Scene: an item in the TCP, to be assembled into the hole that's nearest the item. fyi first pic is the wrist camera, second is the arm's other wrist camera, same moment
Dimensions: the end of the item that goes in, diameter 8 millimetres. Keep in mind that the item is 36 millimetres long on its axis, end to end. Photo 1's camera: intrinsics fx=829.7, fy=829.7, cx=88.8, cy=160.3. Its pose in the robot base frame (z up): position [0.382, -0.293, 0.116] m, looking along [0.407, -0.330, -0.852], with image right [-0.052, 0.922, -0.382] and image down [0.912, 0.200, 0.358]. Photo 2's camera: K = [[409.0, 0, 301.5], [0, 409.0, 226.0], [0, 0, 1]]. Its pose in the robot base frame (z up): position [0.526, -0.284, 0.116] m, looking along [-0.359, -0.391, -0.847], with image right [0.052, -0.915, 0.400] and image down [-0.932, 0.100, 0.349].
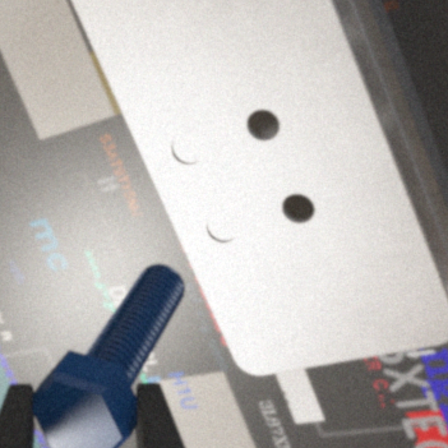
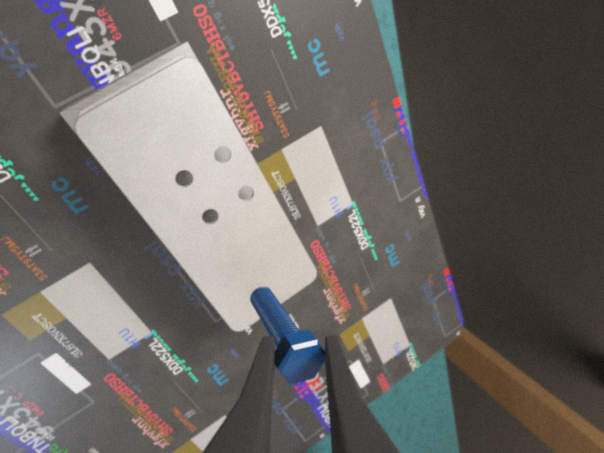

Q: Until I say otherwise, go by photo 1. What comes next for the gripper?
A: It's lined up and straight, so push it straight in.
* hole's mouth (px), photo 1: (263, 125)
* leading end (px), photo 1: (162, 284)
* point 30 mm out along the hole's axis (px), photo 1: (234, 170)
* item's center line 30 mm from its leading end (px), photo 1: (92, 394)
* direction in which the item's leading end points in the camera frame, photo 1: [0.38, -0.36, 0.85]
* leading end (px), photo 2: (260, 296)
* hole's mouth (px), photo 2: (210, 216)
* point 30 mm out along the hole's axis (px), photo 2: (224, 239)
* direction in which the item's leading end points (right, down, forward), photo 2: [-0.40, -0.35, 0.85]
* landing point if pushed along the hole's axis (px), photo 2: (210, 216)
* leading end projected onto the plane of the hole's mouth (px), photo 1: (263, 125)
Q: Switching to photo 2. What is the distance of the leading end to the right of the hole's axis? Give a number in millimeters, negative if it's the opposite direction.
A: 0
